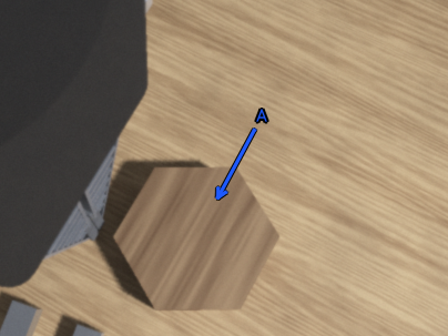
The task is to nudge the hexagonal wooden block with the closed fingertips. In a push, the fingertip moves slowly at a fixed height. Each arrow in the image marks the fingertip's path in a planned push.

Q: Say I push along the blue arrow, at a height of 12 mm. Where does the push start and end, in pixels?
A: From [254, 129] to [217, 197]

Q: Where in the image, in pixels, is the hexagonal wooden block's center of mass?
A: [194, 240]

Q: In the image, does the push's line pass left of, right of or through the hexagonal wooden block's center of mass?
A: Through it

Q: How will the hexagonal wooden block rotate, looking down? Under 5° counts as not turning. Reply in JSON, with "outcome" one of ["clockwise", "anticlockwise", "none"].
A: {"outcome": "none"}
